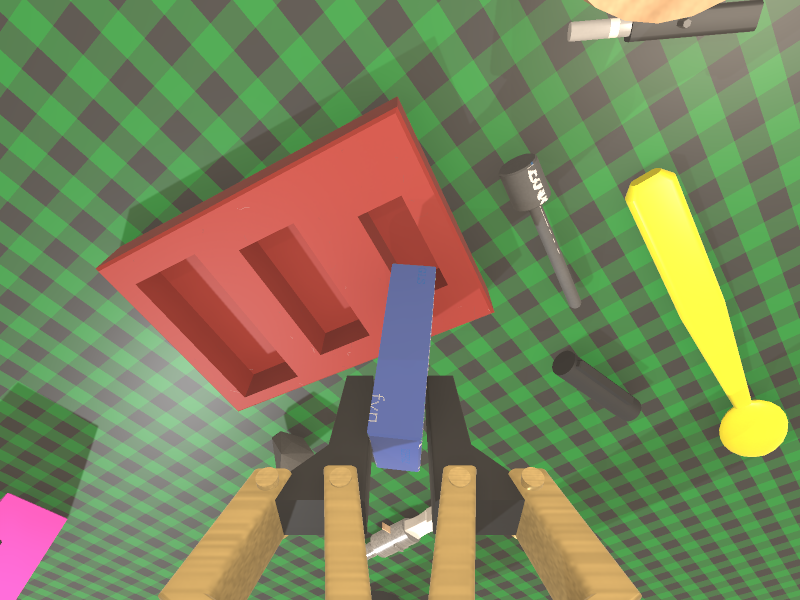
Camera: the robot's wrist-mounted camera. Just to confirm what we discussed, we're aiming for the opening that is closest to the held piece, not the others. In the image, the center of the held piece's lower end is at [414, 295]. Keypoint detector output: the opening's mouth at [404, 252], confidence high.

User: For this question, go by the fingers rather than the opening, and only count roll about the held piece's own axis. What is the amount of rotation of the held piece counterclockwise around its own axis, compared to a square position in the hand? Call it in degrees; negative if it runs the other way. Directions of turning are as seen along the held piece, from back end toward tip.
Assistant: +1

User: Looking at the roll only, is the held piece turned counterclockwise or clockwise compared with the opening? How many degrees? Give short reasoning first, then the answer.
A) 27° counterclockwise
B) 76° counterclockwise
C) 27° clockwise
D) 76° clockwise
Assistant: Across its tip, its midline runs from [396, 293] to [432, 296]
Matched to the opening, that would run from [398, 298] to [430, 291]
So it's rolled about 27° clockwise
So: C

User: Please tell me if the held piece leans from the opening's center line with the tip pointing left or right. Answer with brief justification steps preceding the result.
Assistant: Tip at [414, 295]
30 mm back along its center line: [404, 384]
If it were straight, that would be at [416, 358]
The difference has a component of 13.9 px left
At about 3.73 px/mm, that's 13.9 / 3.73 = 3.7 mm
Its back end leans asin(3.7 / 30) = 7° that way, so its tip points right
So: Right

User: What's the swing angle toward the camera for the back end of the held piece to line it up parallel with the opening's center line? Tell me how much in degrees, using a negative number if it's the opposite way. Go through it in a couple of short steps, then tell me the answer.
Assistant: If it were straight, the held piece would be seen about 33° from end-on
It's seen about 57° from end-on
Its back end leans 57 - 33 = 24° away from the camera, so its tip points toward the camera
So: +24

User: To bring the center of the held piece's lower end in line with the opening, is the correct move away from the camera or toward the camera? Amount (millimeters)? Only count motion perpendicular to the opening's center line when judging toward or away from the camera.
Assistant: Toward, 11.5 mm
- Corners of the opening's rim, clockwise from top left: [357, 216], [401, 195], [448, 285], [407, 301]
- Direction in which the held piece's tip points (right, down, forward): [0.11, -0.84, 0.54]
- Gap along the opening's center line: 6.9 mm
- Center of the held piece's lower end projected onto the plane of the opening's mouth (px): [413, 283]
